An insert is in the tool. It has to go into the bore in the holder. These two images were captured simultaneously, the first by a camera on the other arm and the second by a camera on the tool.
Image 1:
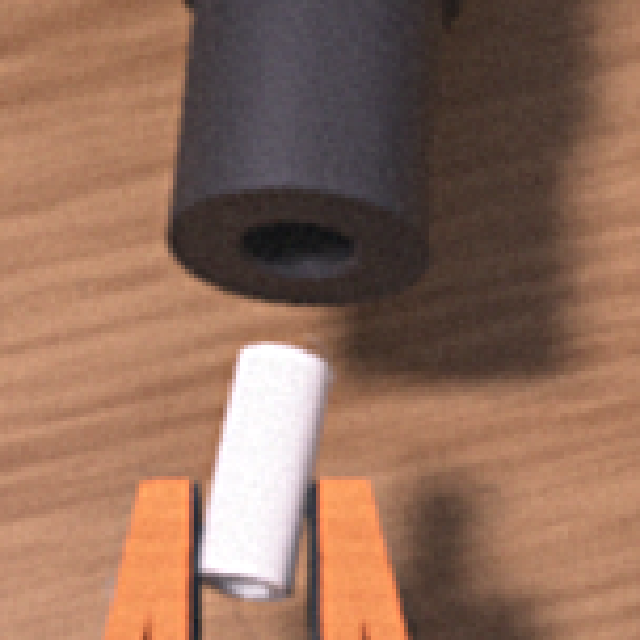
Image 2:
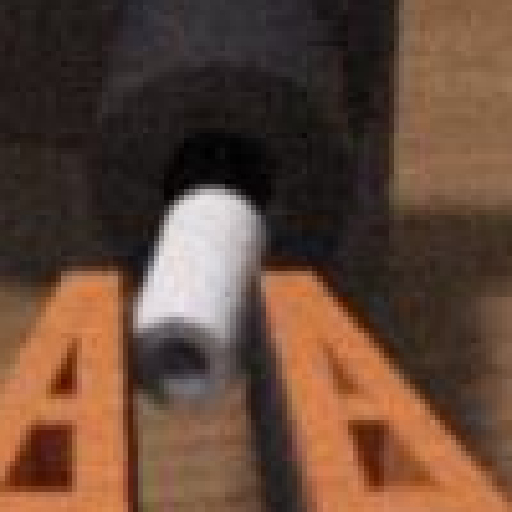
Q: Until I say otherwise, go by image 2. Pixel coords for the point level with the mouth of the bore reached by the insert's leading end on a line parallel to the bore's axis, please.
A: [218, 178]
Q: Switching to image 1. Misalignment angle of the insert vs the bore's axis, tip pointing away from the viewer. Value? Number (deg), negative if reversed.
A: -2.1
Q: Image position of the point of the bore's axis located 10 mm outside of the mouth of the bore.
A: [290, 351]
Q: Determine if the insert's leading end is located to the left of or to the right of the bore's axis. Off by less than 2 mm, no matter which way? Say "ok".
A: ok
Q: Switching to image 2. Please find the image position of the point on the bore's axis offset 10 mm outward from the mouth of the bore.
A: [218, 236]
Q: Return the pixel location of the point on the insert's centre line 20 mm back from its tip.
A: [179, 363]
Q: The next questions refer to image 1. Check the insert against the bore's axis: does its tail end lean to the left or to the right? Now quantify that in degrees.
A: left, 6.2°
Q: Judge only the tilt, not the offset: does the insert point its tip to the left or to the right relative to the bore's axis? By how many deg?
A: right, 6.2°
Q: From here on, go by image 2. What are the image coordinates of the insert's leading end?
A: [215, 236]
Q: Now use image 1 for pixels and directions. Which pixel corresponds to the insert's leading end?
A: [286, 365]
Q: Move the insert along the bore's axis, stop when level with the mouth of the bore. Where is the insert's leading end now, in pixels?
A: [295, 246]
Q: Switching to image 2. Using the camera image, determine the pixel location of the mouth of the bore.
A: [220, 187]
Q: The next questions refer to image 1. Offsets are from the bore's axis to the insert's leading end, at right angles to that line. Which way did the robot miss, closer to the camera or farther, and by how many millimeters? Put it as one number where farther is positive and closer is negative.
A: -1.0 mm
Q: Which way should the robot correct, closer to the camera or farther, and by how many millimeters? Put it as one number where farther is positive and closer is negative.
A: +1.0 mm
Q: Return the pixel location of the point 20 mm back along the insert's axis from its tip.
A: [242, 584]
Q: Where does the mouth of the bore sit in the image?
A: [298, 250]
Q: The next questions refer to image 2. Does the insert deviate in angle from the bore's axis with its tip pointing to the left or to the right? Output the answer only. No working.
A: right
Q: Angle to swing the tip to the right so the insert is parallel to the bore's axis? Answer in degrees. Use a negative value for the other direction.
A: -6.2
